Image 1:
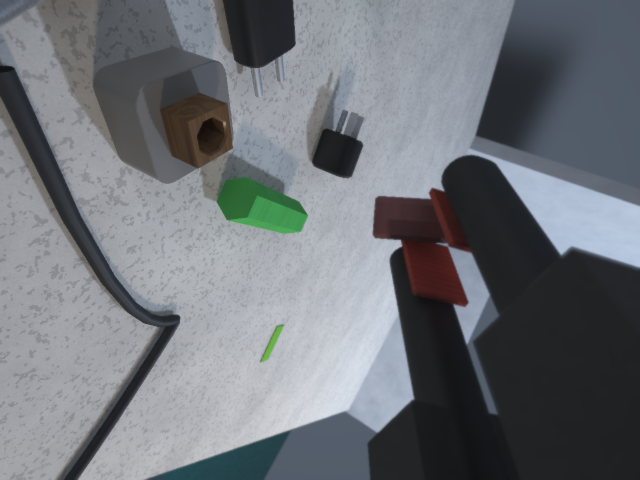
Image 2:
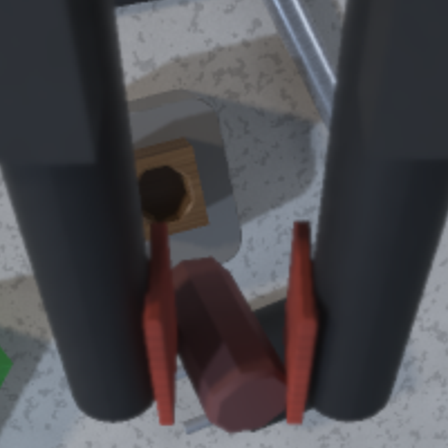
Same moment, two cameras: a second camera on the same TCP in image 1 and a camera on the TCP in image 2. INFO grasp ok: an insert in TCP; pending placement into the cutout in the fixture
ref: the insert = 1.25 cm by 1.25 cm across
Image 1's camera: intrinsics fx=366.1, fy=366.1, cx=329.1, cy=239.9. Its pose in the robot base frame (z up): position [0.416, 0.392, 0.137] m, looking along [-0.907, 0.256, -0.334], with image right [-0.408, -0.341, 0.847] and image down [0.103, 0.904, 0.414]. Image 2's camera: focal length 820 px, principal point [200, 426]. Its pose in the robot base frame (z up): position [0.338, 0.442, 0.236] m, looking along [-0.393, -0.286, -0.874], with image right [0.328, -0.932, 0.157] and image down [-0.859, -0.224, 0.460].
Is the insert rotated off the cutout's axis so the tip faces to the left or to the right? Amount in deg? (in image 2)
11.1 degrees left

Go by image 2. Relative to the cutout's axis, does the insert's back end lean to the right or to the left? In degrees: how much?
11.1 degrees right

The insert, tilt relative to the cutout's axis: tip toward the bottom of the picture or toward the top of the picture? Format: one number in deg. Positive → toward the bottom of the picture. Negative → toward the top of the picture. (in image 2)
-21.3

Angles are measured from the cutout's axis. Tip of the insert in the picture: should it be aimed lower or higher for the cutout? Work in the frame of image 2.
lower

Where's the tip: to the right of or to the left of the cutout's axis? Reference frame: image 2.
left

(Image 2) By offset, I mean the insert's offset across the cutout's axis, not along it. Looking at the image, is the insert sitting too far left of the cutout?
Yes
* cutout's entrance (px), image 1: [212, 136]
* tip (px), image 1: [373, 217]
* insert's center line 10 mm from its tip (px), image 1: [405, 219]
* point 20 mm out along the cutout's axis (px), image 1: [254, 153]
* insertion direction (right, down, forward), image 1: [-0.85, -0.41, 0.33]
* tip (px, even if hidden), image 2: [190, 286]
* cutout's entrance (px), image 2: [162, 196]
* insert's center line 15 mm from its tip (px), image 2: [222, 347]
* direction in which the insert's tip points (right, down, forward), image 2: [-0.33, -0.73, 0.60]
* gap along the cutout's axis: 70 mm
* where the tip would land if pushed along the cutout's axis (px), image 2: [148, 195]
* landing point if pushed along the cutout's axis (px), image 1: [212, 145]

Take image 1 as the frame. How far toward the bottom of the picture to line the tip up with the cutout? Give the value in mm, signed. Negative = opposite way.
-3

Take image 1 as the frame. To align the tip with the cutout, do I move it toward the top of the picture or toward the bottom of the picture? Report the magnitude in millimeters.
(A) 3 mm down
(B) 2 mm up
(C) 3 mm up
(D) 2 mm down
C
